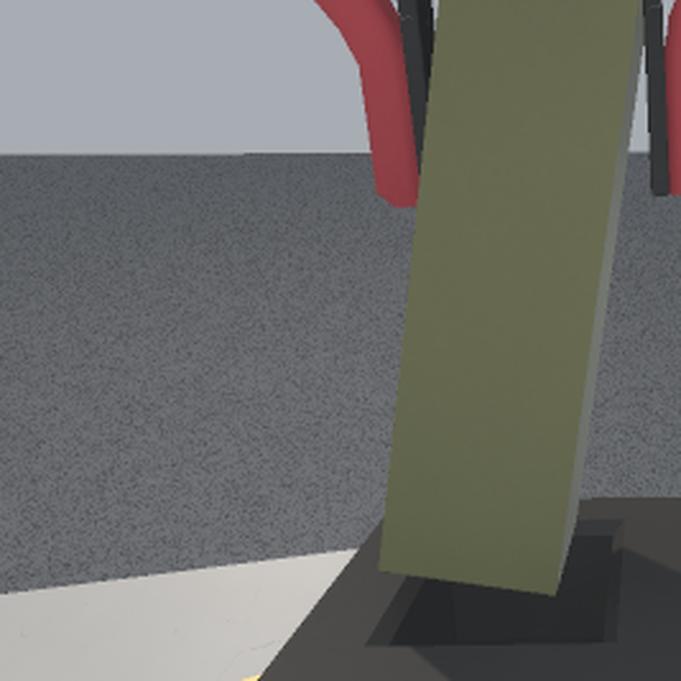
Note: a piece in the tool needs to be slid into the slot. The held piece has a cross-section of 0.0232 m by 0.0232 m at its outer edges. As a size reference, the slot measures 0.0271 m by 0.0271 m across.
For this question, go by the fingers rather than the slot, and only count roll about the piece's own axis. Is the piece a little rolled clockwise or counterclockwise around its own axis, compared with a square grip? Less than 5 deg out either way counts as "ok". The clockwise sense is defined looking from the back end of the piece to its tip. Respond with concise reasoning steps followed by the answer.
Across its tip, its midline runs from (409, 534) to (566, 556)
Square in the fingers, that would run from (410, 534) to (566, 557)
So it's rolled about 1° counterclockwise
=> ok
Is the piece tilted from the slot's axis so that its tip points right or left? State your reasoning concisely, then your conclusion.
Tip at (488, 545)
50 mm back along its center line: (531, 204)
If it were straight, that would be at (464, 199)
The difference has a component of 66.9 px right
At about 7.62 px/mm, that's 66.9 / 7.62 = 8.8 mm
Its back end leans asin(8.8 / 50) = 10° that way, so its tip points left
=> left
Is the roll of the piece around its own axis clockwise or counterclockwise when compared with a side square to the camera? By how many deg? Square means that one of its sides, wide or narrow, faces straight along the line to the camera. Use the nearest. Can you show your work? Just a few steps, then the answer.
Across its tip, its midline runs from (409, 534) to (566, 556)
Square to the camera, that would run from (406, 541) to (567, 550)
So it's rolled about 10° clockwise
=> clockwise, 10 deg
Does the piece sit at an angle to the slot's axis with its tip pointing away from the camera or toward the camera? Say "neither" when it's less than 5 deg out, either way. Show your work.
If it were straight, the piece would be seen about 61° from end-on
It's seen about 64° from end-on
Its back end leans 64 - 61 = 3° away from the camera, so its tip points toward the camera
=> neither
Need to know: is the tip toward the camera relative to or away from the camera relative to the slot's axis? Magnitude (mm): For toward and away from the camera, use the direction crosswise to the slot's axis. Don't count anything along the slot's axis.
away, 3.3 mm
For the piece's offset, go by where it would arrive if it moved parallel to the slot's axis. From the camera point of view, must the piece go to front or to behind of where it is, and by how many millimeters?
To front, 3.3 mm
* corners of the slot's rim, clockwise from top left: (447, 527), (613, 524), (602, 633), (384, 636)
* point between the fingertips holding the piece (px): (549, 200)
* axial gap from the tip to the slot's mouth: 3.0 mm
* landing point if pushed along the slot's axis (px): (489, 564)
